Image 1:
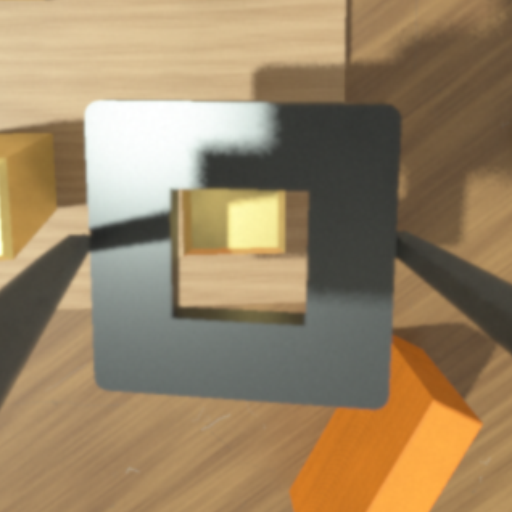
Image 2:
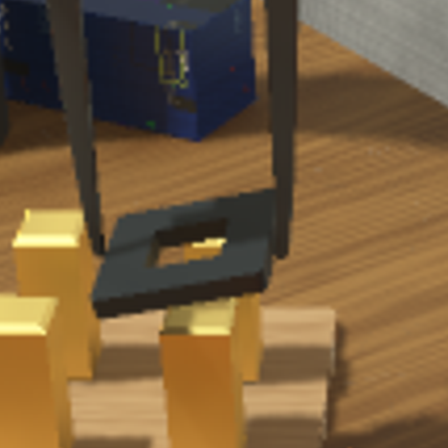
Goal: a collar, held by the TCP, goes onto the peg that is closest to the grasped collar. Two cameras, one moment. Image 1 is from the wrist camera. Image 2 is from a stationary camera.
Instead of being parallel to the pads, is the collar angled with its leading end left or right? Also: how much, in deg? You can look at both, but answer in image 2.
Hard to tell from this view: somewhere between 0° and 43° right. A closer look or another angle would help.

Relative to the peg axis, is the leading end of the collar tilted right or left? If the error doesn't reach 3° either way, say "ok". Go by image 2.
right

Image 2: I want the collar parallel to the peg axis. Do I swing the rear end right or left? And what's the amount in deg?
right, 11°

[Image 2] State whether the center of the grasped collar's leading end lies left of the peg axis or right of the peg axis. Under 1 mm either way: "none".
none

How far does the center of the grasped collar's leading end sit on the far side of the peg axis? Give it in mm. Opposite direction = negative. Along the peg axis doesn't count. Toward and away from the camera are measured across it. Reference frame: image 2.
-4.0

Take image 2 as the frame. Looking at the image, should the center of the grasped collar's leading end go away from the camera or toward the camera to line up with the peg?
away
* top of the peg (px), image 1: (234, 206)
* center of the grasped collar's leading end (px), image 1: (242, 247)
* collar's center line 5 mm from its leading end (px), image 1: (239, 254)
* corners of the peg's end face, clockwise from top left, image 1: (190, 164), (277, 162), (277, 246), (192, 249)
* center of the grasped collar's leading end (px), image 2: (192, 262)
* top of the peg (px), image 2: (198, 311)
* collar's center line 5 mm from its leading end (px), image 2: (188, 248)
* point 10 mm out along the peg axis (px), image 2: (196, 285)
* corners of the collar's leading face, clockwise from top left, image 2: (124, 234), (286, 205), (267, 292), (94, 321)
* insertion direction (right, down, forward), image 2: [0.06, 0.84, 0.54]
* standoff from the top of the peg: 20.9 mm
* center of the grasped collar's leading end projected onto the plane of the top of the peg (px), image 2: (197, 317)
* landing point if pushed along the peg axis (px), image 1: (235, 223)

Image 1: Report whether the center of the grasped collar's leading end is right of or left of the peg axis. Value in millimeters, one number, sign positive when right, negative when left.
0.3
